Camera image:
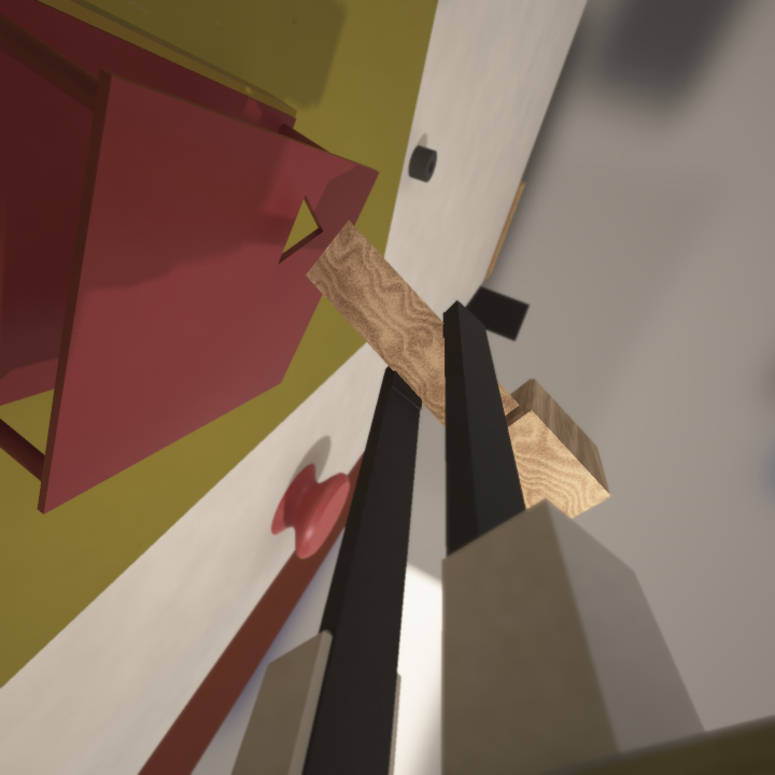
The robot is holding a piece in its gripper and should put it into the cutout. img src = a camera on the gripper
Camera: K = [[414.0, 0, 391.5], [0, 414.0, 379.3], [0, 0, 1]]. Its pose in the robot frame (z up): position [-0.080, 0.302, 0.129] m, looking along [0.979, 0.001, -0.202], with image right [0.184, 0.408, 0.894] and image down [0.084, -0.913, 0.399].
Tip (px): (335, 248)
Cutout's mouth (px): (302, 231)
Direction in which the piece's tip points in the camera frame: [-0.67, -0.74, 0.02]
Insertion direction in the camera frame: [-0.81, -0.57, 0.11]
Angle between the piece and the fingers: 71.9°
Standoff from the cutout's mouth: 0.0108 m
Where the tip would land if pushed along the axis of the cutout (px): (309, 231)
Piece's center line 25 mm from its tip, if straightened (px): (398, 291)
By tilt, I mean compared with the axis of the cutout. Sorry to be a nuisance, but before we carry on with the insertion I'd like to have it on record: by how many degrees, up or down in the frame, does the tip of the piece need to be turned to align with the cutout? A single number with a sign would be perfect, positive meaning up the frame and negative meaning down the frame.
-13.1°
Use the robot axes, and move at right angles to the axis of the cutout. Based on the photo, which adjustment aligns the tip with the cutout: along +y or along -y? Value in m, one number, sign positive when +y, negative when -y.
-0.0019
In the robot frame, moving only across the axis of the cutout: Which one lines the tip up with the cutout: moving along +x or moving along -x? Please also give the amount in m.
-x, 0.0037 m
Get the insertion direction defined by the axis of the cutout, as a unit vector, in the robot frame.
[-0.09, 0.19, -0.98]
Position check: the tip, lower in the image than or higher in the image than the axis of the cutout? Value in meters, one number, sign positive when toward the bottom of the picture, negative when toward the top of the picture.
-0.0013
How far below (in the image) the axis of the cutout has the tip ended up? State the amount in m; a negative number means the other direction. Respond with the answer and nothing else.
-0.0013
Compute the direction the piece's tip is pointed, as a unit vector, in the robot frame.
[-0.17, 0.40, -0.90]
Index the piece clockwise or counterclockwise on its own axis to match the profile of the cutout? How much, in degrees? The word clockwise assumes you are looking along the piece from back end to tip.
Counterclockwise, 1.9°
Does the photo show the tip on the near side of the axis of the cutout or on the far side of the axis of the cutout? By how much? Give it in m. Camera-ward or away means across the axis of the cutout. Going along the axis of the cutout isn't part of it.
Far side, 0.0039 m
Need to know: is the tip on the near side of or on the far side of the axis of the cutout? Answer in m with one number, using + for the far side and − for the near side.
+0.0039
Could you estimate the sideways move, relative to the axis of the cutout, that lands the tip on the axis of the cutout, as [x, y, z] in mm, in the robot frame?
[-3.7, -1.9, 0.0]
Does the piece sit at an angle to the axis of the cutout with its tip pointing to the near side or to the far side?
Near side
